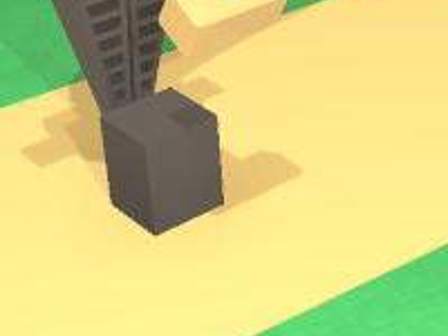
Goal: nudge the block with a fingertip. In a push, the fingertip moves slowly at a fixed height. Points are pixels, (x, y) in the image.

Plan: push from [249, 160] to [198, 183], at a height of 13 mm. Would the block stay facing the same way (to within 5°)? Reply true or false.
false
